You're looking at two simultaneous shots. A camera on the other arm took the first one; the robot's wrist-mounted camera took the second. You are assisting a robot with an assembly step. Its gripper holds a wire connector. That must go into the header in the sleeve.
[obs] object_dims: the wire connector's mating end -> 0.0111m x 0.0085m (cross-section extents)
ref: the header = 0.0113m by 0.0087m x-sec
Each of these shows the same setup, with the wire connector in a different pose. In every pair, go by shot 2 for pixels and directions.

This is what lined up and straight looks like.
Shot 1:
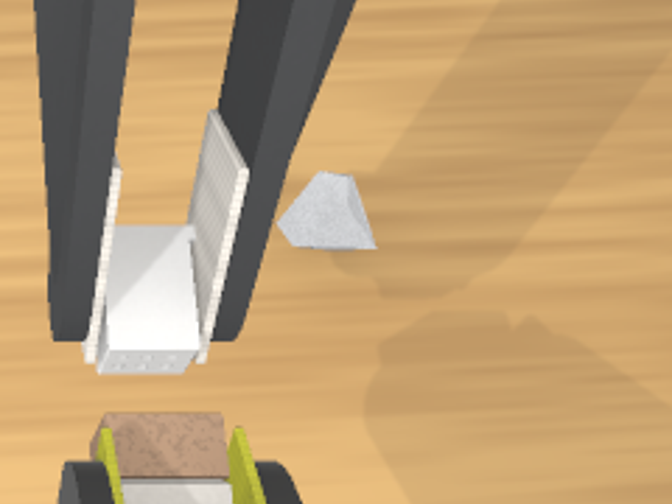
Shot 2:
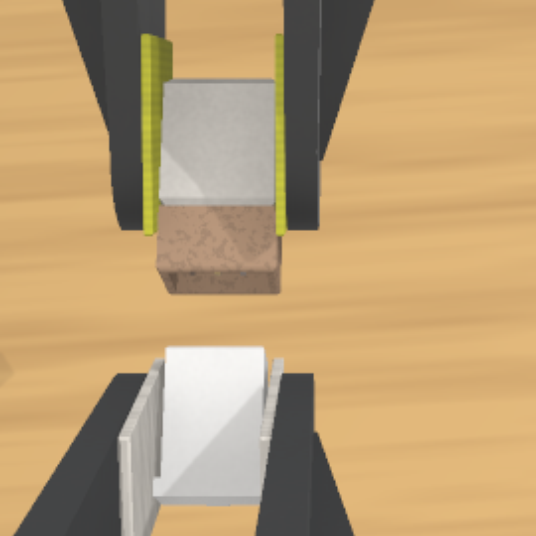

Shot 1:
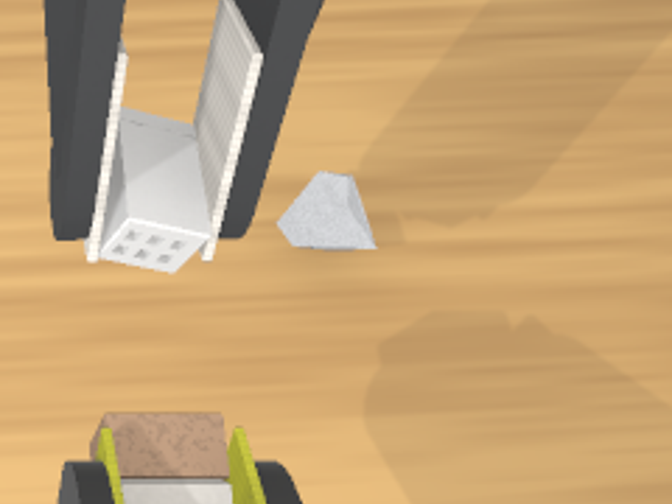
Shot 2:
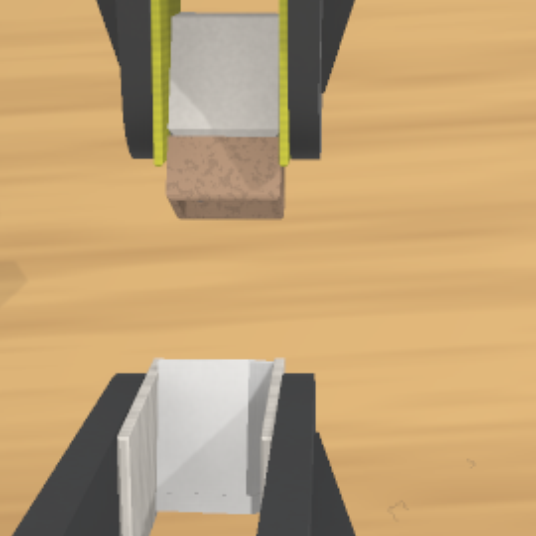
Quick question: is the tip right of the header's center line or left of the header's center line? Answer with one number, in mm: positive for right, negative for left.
-1
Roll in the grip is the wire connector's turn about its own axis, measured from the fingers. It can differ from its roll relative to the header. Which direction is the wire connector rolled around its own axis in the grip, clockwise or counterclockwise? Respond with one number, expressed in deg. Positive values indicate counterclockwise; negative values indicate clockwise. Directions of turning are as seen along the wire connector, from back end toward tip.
18
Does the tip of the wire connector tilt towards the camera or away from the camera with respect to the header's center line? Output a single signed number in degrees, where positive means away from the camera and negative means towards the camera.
-6
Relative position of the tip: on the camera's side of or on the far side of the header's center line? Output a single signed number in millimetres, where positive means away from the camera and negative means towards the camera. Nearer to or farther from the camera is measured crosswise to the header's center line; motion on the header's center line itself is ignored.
-8
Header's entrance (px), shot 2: (226, 209)
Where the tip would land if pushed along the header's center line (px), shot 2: (222, 192)

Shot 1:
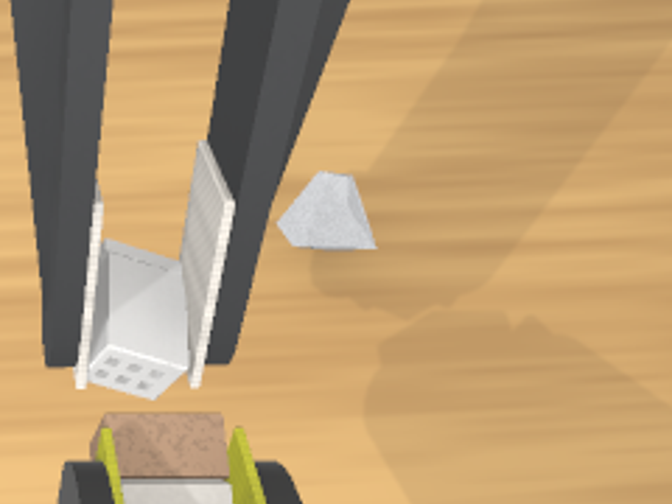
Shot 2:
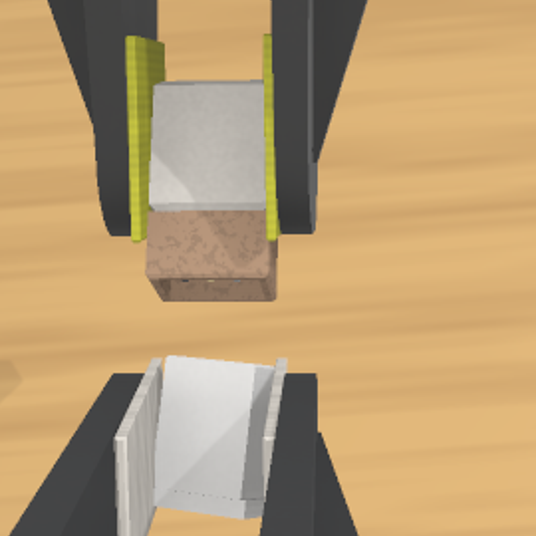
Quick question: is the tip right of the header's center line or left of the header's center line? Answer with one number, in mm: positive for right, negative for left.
2
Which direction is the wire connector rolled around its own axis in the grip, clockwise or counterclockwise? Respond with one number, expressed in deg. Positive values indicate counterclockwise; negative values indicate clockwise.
20
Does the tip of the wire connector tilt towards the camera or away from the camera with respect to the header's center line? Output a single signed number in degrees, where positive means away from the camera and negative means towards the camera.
-12
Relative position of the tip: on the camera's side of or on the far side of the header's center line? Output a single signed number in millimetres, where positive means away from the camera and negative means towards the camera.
2
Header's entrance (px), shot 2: (213, 290)
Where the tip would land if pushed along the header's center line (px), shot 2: (228, 295)

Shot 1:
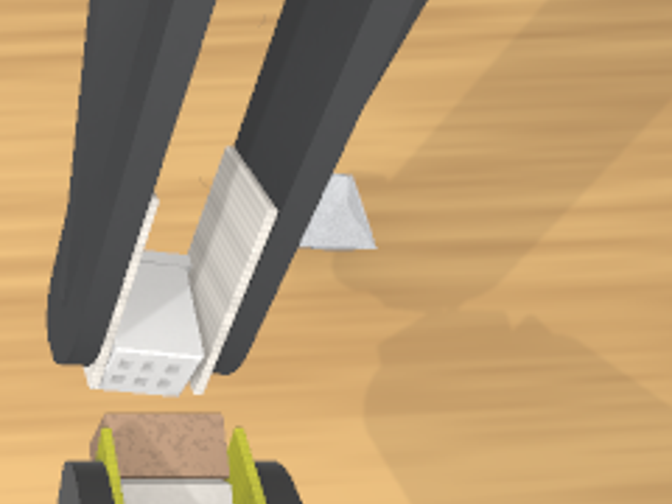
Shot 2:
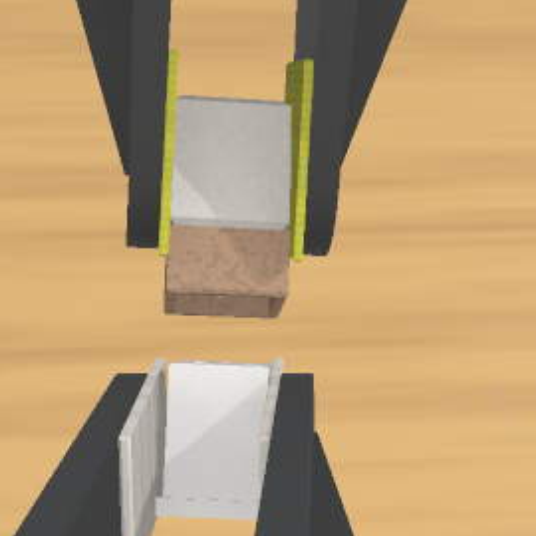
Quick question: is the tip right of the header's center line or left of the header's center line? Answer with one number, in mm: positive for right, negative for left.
0
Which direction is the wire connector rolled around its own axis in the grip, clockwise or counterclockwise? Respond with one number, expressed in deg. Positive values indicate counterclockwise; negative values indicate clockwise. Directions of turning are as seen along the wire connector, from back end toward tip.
0
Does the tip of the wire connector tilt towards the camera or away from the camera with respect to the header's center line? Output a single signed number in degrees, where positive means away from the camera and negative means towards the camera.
-15
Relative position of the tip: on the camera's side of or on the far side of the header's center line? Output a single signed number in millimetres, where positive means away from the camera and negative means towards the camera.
0
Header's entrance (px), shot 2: (224, 305)
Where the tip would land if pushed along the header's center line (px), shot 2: (224, 305)

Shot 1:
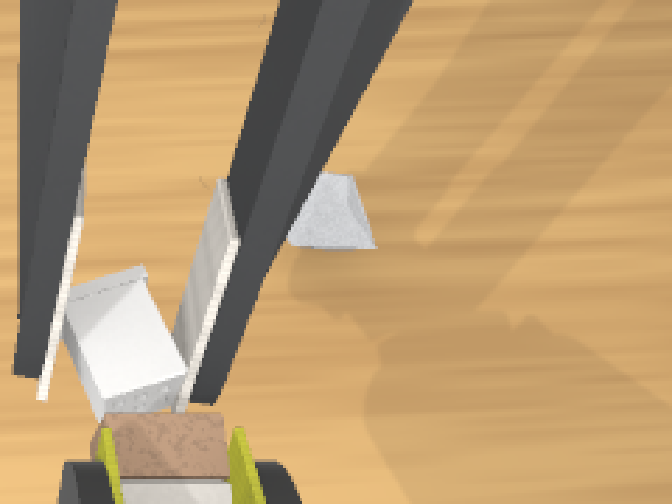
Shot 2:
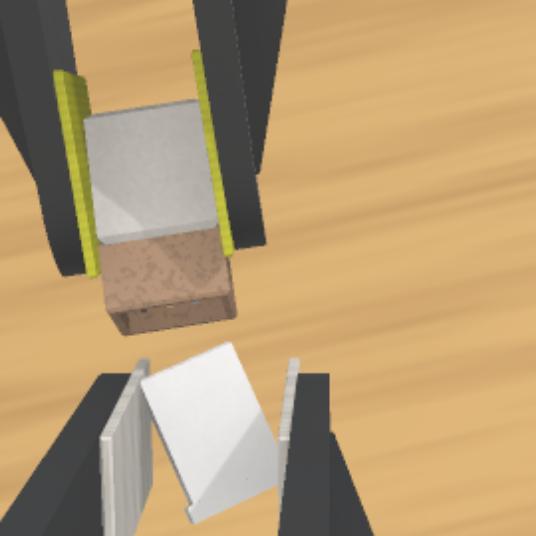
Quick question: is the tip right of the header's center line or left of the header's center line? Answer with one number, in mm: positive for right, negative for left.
0
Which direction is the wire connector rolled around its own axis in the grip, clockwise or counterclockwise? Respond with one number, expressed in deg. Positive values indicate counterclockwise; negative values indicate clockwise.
-10
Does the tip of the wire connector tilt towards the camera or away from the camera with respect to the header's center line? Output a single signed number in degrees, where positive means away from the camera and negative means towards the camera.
-9
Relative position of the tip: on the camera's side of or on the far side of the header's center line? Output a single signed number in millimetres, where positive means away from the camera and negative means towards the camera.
4
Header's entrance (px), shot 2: (174, 316)
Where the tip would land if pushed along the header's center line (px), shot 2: (178, 325)
